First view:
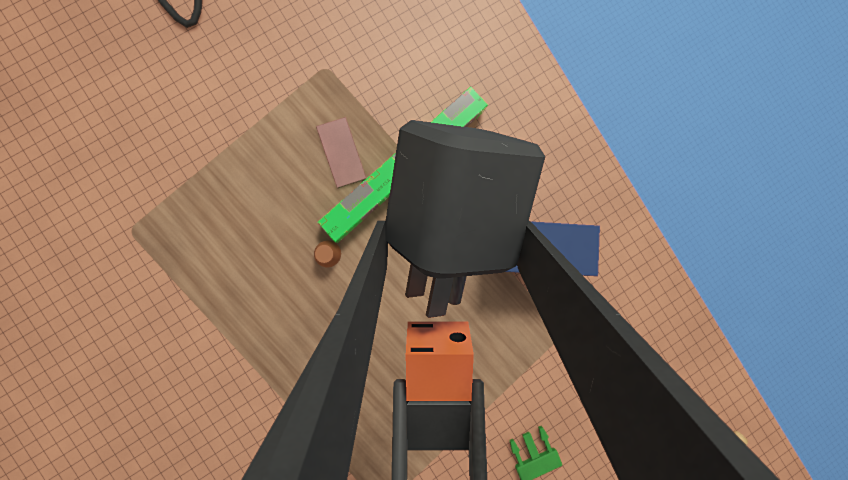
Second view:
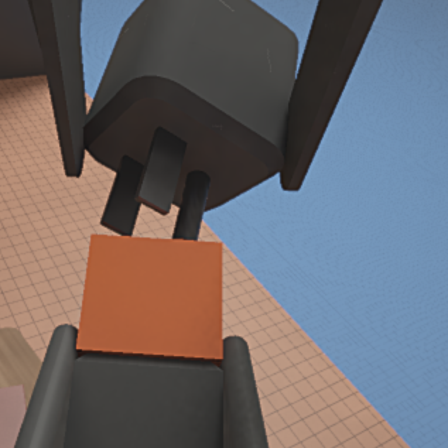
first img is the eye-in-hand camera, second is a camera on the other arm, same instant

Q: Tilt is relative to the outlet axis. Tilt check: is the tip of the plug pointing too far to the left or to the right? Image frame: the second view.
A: left

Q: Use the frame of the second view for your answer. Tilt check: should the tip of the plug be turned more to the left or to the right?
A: right

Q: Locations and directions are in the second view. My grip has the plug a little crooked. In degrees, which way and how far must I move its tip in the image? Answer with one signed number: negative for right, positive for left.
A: -10°

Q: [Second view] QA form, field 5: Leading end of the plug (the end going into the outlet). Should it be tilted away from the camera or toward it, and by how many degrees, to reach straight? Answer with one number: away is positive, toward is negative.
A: 3°

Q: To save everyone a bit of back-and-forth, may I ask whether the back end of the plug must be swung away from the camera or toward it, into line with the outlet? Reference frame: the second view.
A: Toward

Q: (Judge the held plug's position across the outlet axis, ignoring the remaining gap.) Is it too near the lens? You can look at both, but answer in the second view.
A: No

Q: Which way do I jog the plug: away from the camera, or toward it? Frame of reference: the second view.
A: toward

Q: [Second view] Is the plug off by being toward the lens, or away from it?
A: Away from the lens, 6 mm.
